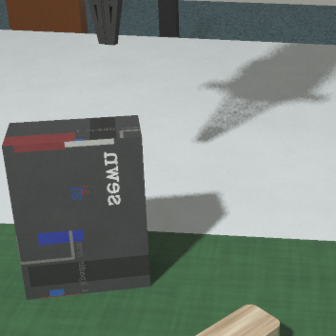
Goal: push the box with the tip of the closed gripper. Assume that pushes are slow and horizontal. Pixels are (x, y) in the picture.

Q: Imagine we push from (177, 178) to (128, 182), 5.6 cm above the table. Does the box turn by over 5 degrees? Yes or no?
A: No

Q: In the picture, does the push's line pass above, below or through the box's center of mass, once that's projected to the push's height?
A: Through it

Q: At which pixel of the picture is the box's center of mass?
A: (82, 207)

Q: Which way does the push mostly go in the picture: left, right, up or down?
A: left
